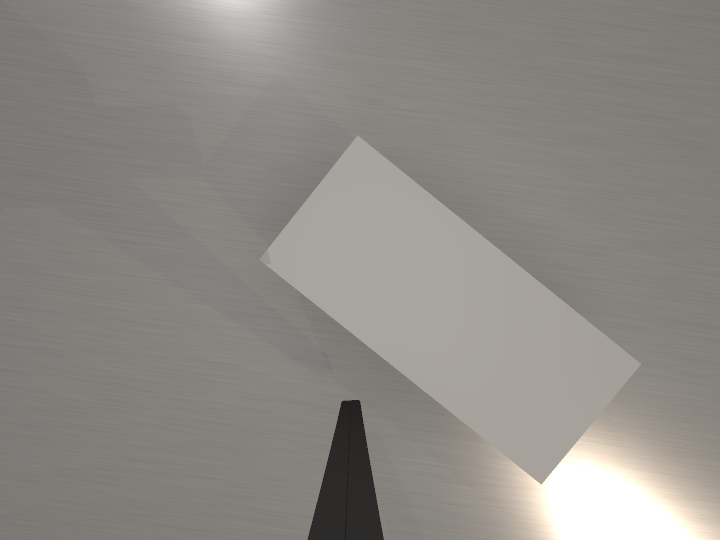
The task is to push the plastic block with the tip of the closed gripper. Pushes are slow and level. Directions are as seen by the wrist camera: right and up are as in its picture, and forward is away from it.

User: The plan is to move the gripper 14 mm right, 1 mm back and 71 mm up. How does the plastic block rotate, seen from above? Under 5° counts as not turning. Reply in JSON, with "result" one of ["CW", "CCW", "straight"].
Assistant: {"result": "CW"}
